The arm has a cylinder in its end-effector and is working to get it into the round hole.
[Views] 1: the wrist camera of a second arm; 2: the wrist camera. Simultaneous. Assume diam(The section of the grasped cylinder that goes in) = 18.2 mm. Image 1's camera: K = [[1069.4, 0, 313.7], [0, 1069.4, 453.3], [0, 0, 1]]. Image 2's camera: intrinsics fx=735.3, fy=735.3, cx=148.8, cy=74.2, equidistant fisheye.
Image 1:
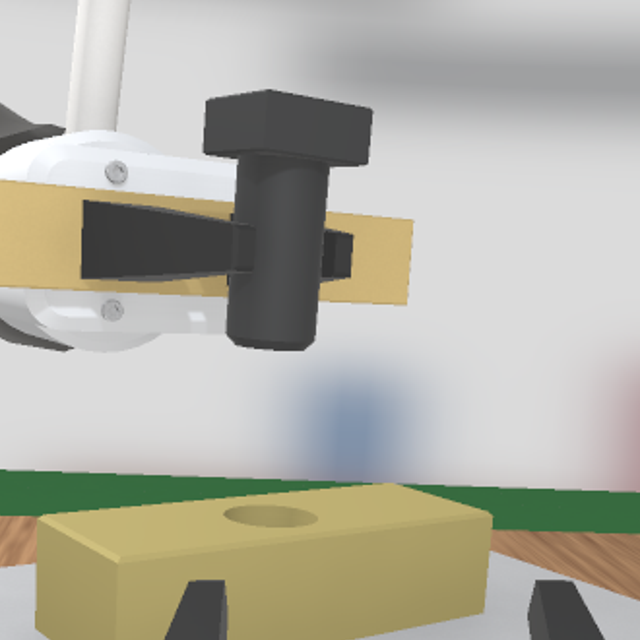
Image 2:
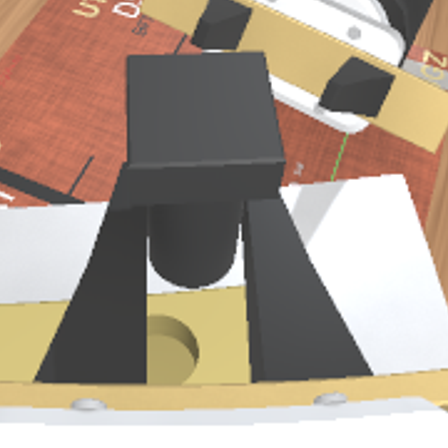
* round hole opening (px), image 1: (271, 515)
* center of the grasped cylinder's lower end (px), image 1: (269, 347)
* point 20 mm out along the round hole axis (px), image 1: (276, 425)
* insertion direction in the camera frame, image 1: [-0.06, 0.98, 0.17]
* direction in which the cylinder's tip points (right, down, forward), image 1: [-0.08, 0.98, 0.18]
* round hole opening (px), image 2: (157, 352)
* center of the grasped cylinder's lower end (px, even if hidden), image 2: (191, 254)
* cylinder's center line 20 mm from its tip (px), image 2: (195, 201)
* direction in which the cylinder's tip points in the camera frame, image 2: [0.01, 0.69, 0.72]
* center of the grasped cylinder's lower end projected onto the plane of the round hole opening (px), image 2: (184, 324)
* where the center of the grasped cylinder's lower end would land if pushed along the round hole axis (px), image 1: (259, 526)
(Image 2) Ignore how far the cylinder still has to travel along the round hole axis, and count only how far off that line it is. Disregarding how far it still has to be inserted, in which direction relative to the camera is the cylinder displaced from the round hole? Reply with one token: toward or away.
away
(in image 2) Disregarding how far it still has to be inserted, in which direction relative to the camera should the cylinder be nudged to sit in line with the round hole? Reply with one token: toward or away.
toward
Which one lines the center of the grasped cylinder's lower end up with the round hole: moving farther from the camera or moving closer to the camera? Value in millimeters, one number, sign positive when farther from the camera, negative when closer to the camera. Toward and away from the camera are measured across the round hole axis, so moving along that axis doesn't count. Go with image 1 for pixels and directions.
10
